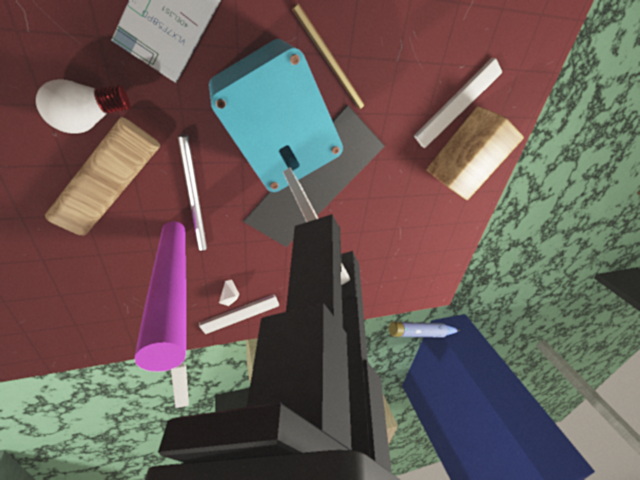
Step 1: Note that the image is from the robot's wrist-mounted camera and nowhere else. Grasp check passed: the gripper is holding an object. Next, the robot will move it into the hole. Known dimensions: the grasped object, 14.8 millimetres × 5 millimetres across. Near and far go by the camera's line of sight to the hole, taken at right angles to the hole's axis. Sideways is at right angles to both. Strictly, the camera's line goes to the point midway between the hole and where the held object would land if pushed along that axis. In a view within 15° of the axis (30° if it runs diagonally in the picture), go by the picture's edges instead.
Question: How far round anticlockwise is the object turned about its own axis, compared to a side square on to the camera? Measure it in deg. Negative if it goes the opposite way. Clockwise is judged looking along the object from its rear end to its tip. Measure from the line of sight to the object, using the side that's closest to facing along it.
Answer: 4
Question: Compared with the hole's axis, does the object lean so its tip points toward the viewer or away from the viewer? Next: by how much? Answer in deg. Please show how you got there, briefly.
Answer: Tip at (291, 178)
30 mm back along its center line: (305, 205)
If it were straight, that would be at (304, 203)
The difference has a component of 1.9 px away from the viewer
At about 1.61 px/mm, that's 1.9 / 1.61 = 1.2 mm
Its rear end leans asin(1.2 / 30) = 2° that way, so its tip points toward the viewer
Answer: Toward, 2°
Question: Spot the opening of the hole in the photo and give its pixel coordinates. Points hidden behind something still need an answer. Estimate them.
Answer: (289, 158)
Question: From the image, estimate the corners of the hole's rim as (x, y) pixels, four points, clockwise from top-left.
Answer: (277, 150), (288, 143), (301, 166), (290, 172)
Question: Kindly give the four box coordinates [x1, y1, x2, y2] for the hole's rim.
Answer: [277, 143, 301, 172]
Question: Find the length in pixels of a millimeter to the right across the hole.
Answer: 1.5
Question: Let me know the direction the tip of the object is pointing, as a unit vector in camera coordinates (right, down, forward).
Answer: [-0.30, -0.61, 0.74]
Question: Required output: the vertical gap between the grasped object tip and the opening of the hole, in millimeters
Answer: 26.6 mm
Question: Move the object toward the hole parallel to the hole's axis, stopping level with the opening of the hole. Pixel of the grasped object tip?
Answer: (282, 160)
